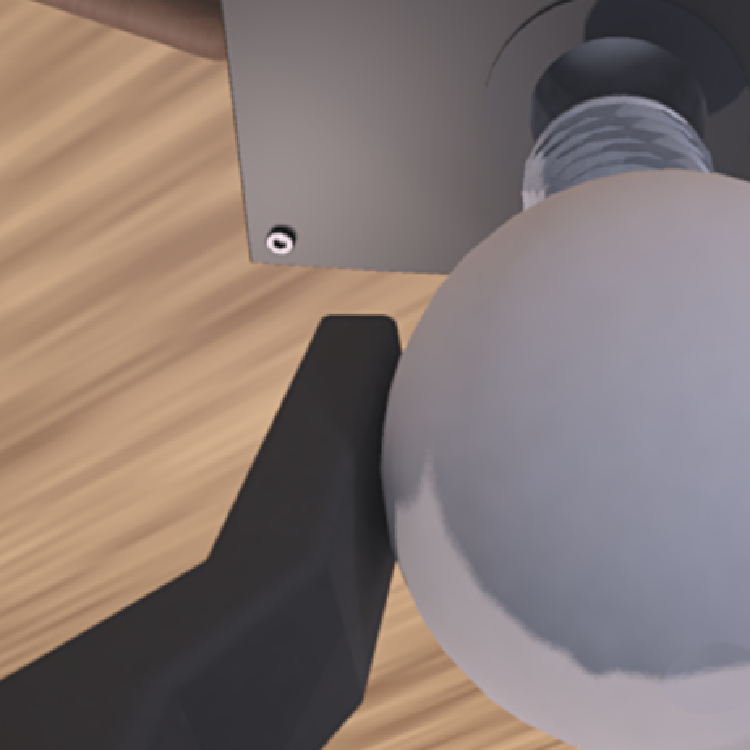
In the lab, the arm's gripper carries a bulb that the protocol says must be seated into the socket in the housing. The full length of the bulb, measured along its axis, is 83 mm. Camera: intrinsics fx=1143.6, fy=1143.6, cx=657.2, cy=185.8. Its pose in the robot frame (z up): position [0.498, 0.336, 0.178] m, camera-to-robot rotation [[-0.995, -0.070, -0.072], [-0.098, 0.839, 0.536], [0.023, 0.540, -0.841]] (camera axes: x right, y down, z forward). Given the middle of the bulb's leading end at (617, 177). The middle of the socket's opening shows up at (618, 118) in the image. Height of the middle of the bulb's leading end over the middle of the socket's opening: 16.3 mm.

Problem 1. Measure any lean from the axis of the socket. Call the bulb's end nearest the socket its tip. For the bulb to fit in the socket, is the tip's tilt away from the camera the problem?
Yes

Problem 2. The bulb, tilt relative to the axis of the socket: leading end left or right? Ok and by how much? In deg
Left, 5 degrees

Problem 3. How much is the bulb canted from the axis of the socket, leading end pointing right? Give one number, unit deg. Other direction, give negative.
-5

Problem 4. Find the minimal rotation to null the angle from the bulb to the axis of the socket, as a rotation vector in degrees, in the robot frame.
[-7, 5, 0]

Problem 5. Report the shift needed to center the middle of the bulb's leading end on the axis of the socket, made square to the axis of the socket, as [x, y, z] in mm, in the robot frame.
[0.0, -0.1, 0.0]

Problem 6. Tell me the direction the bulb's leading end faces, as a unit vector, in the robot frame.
[0.08, 0.11, -0.99]
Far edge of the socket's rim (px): (617, 193)
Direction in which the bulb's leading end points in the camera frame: [-0.12, -0.44, 0.89]
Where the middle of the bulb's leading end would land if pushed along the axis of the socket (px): (617, 119)
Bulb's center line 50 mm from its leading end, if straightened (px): (613, 445)
